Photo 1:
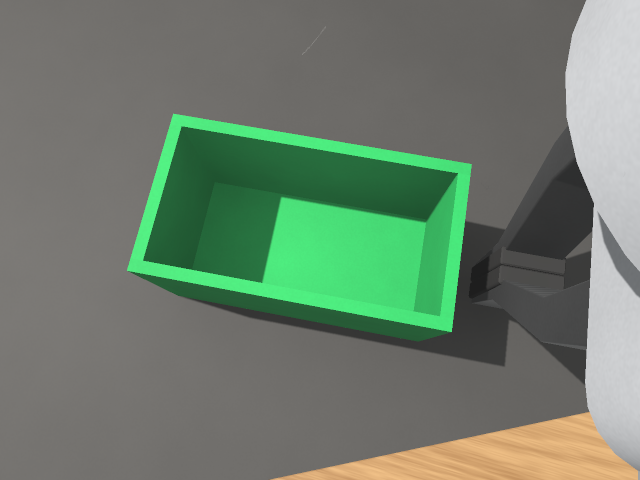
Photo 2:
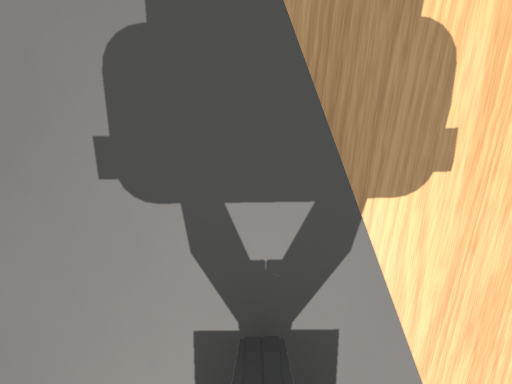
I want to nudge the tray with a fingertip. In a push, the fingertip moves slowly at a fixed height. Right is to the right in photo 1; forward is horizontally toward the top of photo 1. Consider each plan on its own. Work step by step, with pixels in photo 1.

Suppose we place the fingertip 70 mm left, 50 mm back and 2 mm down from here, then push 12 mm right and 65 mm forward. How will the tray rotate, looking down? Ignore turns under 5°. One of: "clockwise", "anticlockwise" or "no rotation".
Center of mass: (307, 240)
Path: (322, 416) to (352, 250)
Looking along the push, its line passes 18 mm right of the center of mass.
Pushing on the right turns it counterclockwise.
Answer: anticlockwise

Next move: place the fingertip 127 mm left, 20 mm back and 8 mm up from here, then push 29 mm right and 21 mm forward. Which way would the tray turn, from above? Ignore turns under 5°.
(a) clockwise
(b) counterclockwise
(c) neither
Center of mass: (307, 240)
Path: (173, 337) to (252, 282)
Looking along the push, its line passes 1 mm left of the center of mass.
The fingertip meets that side 43° from head-on, so it slides along it, and the force ends up left of the center of mass.
That turns it clockwise.
Answer: a

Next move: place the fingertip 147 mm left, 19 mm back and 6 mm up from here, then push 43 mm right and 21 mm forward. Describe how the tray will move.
Center of mass: (307, 240)
Path: (123, 334) to (237, 279)
Looking along the push, its line passes 1 mm left of the center of mass.
The fingertip meets that side 53° from head-on, so it slides along it, and the force ends up left of the center of mass.
That turns it clockwise.
Answer: It slides, and turns clockwise by about 20° (seen from above).

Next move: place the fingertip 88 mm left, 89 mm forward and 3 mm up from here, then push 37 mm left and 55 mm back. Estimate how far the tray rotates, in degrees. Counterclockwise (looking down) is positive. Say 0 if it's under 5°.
Center of mass: (307, 240)
Path: (283, 87) to (192, 205)
Looking along the push, its line passes 51 mm right of the center of mass.
Pushing on the right turns it counterclockwise.
Answer: 30

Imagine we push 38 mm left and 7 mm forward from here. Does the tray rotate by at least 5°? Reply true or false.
Center of mass: (307, 240)
Path: (496, 286) to (401, 269)
Looking along the push, its line passes 1 mm left of the center of mass.
That leaves almost no lever to turn it.
Answer: false
